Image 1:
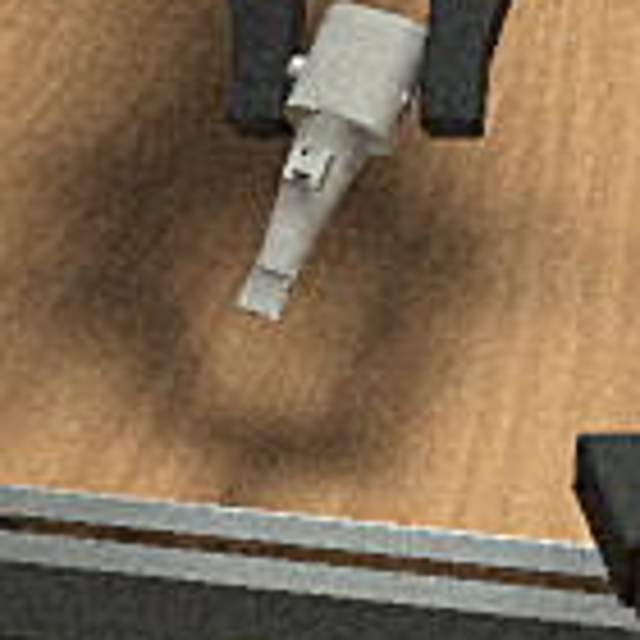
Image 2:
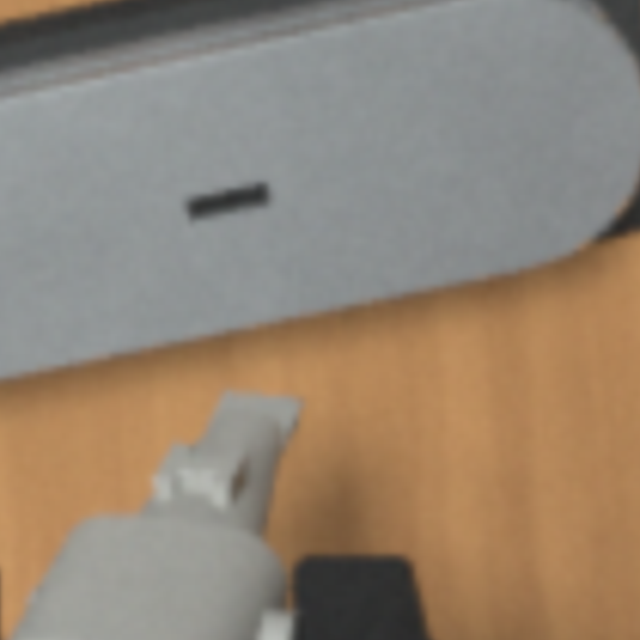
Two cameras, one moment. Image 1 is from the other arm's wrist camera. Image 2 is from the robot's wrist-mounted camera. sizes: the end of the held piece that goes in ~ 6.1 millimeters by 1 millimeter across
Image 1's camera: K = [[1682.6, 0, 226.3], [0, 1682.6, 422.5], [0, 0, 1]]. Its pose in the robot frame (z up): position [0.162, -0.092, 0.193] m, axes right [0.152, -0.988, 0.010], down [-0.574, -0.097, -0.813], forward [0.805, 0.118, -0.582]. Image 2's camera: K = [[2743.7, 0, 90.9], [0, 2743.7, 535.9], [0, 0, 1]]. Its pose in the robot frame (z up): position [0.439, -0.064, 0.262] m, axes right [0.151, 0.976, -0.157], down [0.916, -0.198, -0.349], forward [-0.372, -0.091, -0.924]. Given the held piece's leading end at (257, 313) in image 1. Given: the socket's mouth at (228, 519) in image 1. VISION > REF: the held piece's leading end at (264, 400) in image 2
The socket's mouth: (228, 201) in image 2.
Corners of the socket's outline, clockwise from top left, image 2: (188, 202), (264, 185), (268, 201), (192, 217)
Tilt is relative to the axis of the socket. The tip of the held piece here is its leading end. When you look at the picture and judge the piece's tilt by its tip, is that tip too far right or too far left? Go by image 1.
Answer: The tip is too far left.
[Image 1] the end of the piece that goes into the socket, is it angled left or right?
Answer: left
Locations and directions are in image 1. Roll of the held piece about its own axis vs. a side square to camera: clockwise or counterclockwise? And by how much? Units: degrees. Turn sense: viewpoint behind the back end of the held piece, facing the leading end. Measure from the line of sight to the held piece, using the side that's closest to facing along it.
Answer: Can't tell exactly from this view: probably between 29.0° clockwise and 19.0° counterclockwise. A closer look or another angle would help.
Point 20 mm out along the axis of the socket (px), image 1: (246, 367)
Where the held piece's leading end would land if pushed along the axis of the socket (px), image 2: (245, 273)
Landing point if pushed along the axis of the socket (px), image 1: (232, 525)
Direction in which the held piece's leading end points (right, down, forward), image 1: [-0.39, 0.90, -0.17]
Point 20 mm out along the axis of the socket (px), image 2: (240, 281)
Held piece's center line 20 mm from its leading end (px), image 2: (202, 528)
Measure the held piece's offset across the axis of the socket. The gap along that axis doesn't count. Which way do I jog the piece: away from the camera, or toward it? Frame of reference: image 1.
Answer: toward
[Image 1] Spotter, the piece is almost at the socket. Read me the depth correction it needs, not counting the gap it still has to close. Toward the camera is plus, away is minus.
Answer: +6.5 mm
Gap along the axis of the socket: 29.0 mm
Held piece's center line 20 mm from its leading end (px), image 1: (314, 183)
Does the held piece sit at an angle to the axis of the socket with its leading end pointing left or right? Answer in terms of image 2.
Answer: Right
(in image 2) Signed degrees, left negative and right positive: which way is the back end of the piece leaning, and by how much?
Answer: -16.2°
